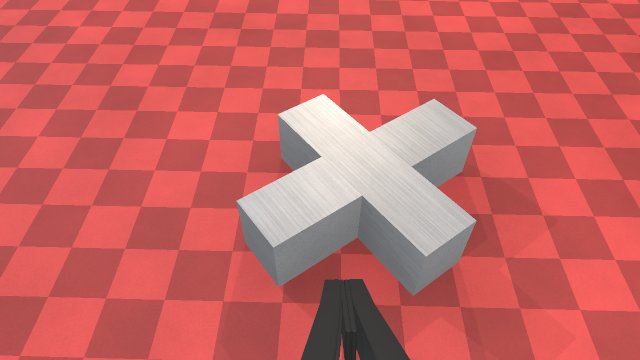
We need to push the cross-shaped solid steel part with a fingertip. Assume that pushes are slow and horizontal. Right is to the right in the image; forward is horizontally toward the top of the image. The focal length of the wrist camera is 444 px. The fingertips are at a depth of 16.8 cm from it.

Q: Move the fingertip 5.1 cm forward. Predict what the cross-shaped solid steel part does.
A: It slides, and turns clockwise by about 15° (seen from above).
